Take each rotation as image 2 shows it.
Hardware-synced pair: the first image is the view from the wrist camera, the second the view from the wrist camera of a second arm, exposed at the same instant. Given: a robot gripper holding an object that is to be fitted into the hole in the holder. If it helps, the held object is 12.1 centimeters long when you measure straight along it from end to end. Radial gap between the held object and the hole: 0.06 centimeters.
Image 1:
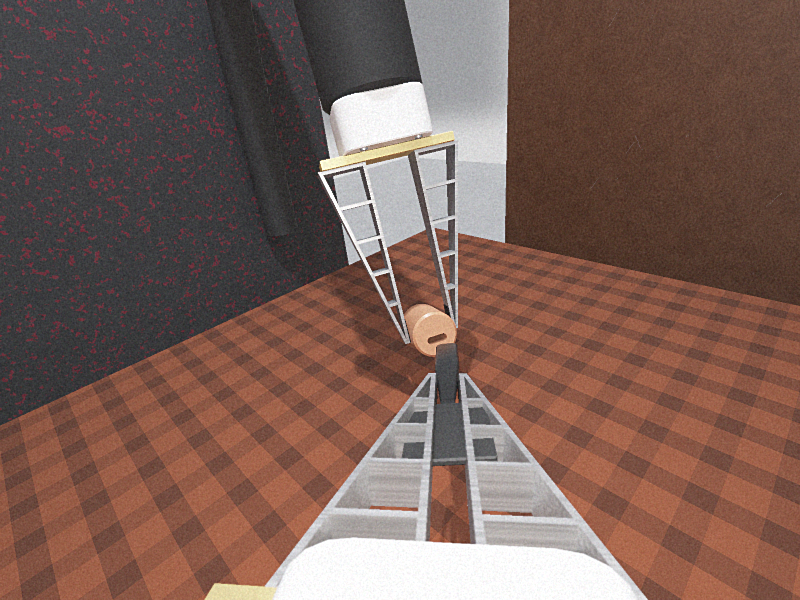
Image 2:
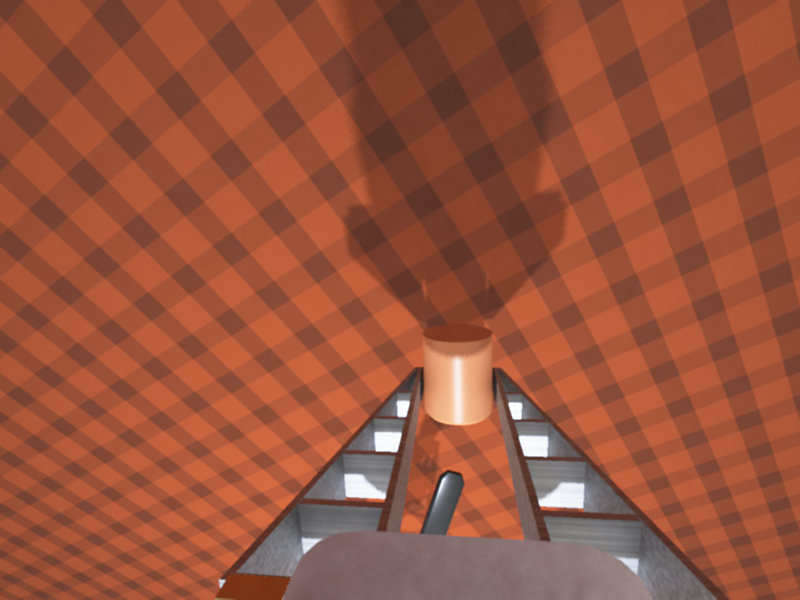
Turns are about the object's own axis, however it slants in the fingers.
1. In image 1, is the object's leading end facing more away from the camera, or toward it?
away
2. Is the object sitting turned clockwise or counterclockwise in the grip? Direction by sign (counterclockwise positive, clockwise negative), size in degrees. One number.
-5
